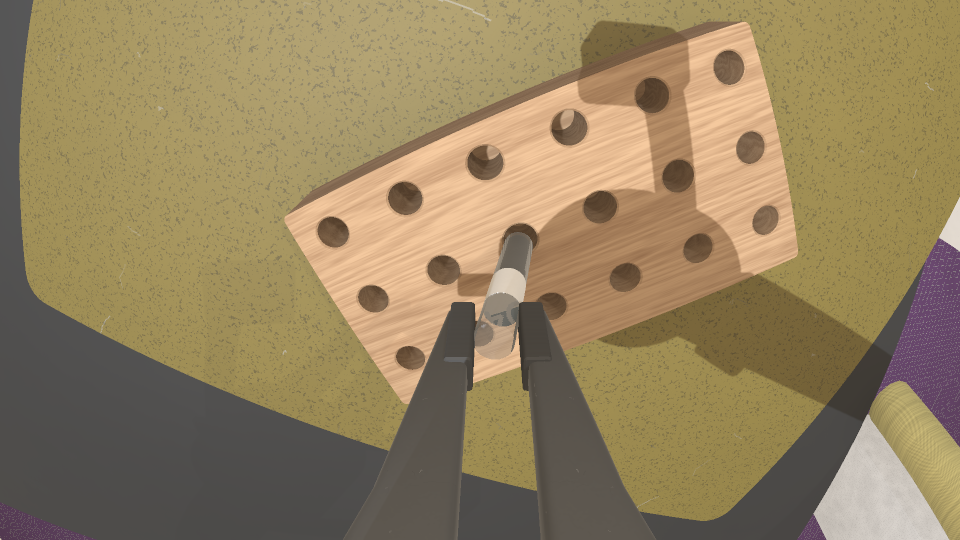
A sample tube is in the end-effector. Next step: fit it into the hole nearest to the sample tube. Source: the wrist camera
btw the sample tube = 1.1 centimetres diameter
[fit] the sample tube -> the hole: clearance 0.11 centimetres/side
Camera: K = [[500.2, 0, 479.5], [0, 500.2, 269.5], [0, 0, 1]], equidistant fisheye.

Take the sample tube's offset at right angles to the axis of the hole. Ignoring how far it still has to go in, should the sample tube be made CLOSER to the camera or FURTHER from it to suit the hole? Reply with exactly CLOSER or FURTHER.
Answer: CLOSER

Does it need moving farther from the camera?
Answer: No.

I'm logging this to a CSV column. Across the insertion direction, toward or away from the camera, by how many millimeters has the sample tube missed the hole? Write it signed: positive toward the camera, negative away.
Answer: -0.7

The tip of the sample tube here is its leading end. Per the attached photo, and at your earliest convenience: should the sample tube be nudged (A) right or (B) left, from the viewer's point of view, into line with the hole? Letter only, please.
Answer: A

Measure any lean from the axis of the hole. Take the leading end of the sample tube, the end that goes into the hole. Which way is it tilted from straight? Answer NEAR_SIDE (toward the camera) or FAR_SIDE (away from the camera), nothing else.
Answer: FAR_SIDE

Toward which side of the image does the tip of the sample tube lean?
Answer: Right
